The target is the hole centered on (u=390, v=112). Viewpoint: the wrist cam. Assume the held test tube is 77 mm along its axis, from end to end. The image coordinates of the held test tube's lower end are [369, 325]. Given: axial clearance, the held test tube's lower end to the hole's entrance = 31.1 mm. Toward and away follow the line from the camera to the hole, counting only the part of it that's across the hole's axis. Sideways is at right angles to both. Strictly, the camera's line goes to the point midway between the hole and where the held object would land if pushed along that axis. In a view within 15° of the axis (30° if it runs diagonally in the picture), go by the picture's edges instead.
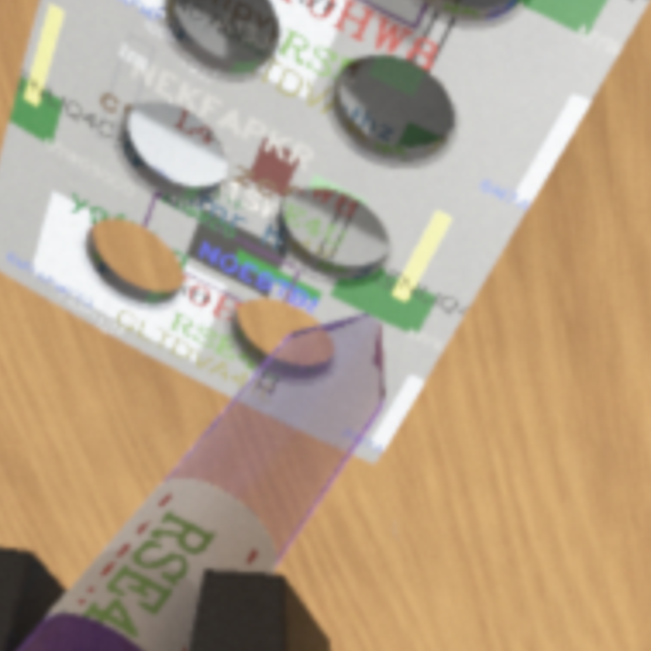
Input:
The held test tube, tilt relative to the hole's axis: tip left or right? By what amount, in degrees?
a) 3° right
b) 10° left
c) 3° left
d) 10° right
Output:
d
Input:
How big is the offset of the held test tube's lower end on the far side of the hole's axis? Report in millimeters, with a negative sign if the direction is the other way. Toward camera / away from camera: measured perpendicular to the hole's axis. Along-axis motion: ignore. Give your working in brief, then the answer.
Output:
Tip at [369, 325], hole at [390, 112]
Gap along the axis ≈ 31.1 mm
Pushed straight in, it lands at [431, 166]
Its miss has a component of 32.8 px to the far side
Scale that way ≈ 6.05 px/mm
Offset = 32.8 / 6.05 = 5.4 mm
Answer: 5.4
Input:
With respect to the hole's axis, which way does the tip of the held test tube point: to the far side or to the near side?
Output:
Far side
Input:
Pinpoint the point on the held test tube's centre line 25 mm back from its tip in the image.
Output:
[273, 453]
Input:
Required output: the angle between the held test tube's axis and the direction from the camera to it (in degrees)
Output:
40°
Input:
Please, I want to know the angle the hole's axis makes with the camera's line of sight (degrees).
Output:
37°
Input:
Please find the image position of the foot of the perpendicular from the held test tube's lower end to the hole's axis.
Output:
[319, 266]
